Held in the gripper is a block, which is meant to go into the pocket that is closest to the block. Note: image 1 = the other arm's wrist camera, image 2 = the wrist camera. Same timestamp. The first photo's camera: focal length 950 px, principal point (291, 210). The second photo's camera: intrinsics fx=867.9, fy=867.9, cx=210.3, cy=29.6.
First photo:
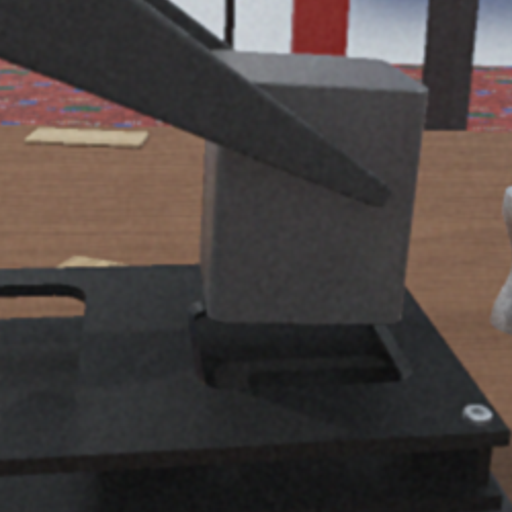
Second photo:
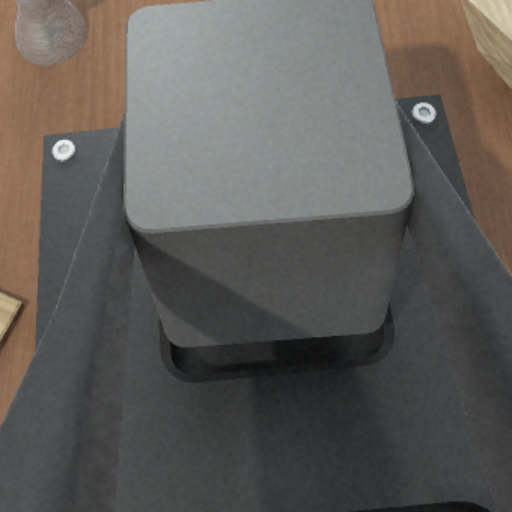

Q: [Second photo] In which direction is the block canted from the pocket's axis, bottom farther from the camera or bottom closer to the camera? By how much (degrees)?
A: closer, 2°
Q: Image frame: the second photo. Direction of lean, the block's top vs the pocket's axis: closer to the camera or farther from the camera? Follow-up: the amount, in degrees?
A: farther, 2°
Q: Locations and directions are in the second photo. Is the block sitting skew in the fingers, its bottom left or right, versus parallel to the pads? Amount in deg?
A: 0°
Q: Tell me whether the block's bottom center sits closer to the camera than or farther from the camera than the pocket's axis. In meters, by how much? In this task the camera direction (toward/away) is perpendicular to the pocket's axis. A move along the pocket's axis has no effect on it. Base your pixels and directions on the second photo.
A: closer, 0.0002 m
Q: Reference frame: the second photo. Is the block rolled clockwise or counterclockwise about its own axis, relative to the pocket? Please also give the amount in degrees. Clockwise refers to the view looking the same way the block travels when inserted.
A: clockwise, 1°
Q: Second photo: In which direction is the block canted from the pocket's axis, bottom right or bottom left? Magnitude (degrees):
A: 0°
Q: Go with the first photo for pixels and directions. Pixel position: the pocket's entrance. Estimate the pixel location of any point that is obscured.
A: (292, 337)
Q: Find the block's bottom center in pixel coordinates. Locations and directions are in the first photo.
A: (293, 287)
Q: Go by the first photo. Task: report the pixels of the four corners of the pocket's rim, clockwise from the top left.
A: (192, 303), (361, 297), (408, 377), (206, 386)
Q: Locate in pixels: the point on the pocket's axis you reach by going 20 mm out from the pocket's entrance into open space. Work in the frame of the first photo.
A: (295, 261)
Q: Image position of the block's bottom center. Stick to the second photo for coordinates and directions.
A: (266, 236)
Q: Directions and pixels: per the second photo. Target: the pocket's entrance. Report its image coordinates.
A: (267, 258)
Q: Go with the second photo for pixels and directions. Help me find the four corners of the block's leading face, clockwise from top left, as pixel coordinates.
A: (161, 154), (354, 137), (389, 332), (164, 349)
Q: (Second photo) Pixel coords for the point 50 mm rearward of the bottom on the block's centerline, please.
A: (258, 109)
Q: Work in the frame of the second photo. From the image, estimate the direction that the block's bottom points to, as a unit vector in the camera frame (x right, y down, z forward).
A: [0.08, 0.61, 0.79]
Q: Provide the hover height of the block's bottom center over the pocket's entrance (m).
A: 0.0135 m
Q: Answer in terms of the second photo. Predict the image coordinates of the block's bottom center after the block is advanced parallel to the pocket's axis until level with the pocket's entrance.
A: (267, 259)
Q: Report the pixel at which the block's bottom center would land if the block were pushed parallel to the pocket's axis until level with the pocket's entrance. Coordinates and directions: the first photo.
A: (291, 337)
